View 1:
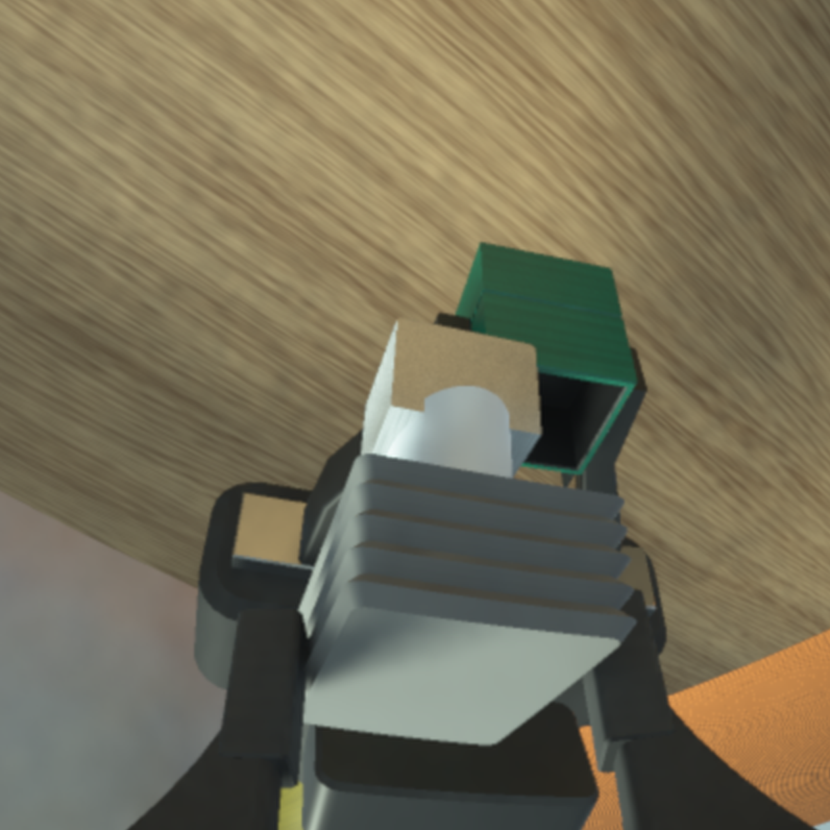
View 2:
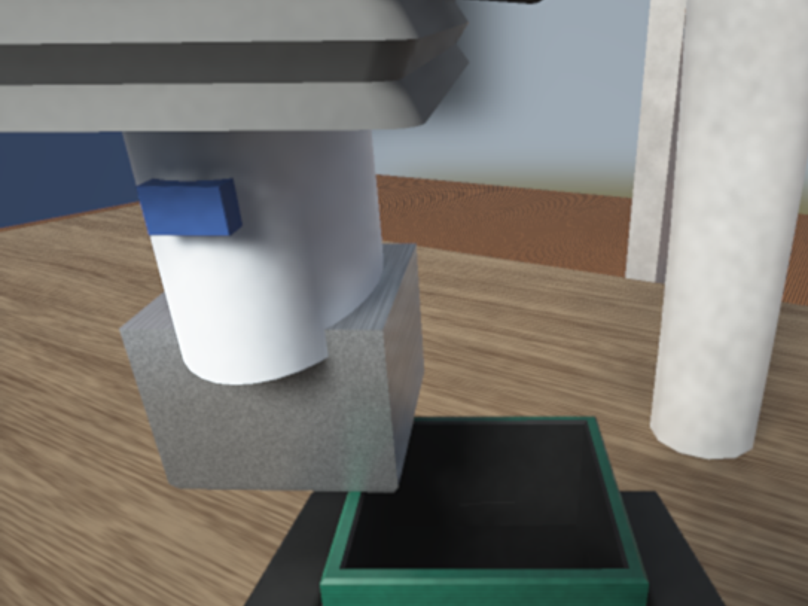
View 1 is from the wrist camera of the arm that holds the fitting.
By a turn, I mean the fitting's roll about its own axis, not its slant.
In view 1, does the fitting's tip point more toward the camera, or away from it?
Away
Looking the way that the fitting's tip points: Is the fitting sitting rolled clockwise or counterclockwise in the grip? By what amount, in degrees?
17° clockwise
